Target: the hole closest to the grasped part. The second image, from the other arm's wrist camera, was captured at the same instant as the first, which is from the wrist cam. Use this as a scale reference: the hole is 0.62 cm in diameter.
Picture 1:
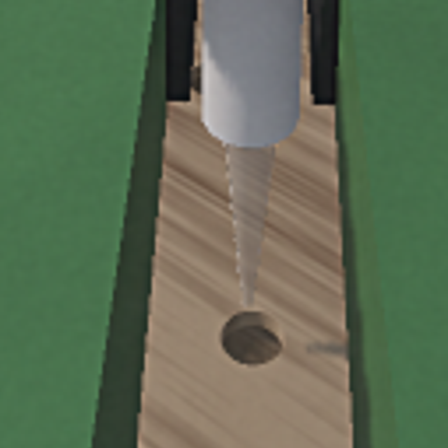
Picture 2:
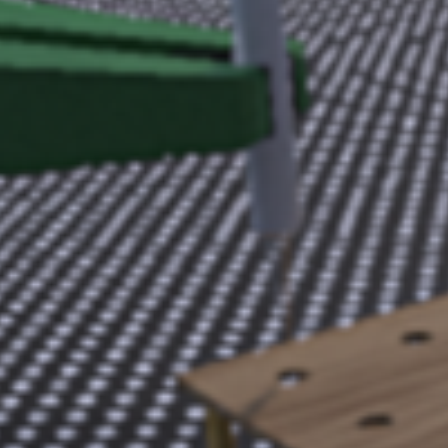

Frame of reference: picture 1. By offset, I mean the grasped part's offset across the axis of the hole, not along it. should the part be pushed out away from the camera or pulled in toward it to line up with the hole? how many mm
pushed out away from the camera, 0.7 mm
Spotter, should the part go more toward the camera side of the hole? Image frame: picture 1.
No
